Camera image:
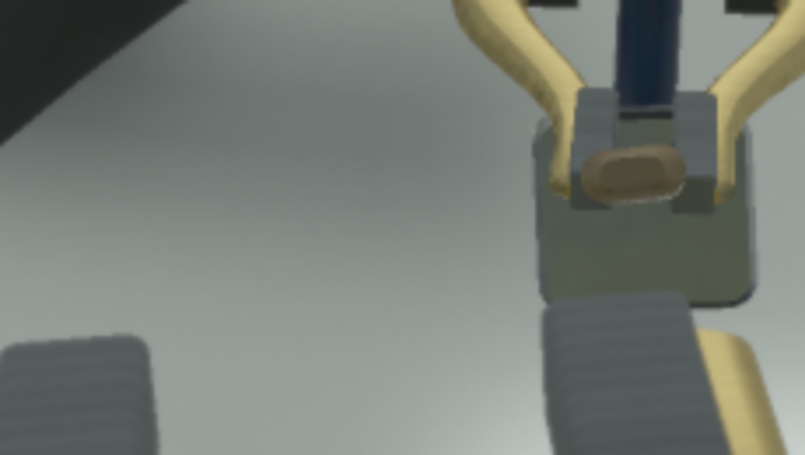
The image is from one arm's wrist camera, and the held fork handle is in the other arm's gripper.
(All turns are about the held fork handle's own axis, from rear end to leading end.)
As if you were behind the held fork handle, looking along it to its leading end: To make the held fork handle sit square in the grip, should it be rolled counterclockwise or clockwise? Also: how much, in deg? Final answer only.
Counterclockwise, 9.0°
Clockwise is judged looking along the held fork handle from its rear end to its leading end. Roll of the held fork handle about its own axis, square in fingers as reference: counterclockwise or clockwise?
Clockwise
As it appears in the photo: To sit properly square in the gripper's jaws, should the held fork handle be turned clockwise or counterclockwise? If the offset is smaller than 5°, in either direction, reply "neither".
Clockwise
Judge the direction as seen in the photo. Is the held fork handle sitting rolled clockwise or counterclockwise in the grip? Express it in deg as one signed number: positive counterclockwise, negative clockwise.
9.0
